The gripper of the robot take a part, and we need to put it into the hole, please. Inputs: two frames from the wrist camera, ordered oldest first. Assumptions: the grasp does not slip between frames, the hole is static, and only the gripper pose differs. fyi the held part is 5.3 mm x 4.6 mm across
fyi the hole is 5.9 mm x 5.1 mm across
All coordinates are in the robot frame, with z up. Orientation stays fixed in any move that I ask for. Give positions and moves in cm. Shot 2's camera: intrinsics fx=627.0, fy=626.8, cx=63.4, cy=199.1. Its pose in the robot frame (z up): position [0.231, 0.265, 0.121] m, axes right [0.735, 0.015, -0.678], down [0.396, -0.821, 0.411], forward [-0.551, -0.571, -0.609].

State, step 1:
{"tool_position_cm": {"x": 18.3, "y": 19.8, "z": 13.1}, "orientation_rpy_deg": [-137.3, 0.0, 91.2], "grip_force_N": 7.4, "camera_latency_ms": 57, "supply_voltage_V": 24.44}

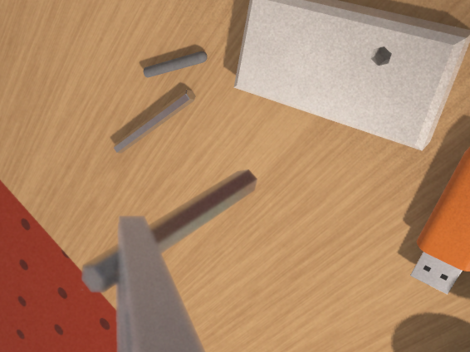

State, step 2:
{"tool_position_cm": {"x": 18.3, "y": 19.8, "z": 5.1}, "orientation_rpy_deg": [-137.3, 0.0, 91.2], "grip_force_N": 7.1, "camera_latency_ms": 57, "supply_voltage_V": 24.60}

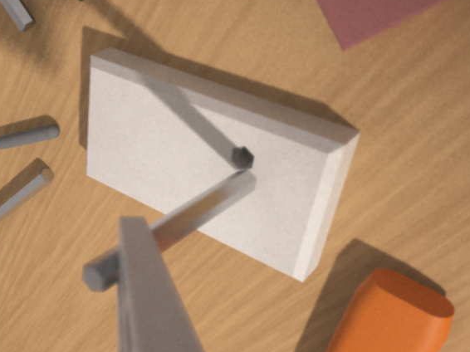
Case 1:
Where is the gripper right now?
{"x": 18.3, "y": 19.8, "z": 5.1}
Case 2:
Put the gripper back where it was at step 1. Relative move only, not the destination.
{"x": 0.0, "y": 0.0, "z": 8.0}
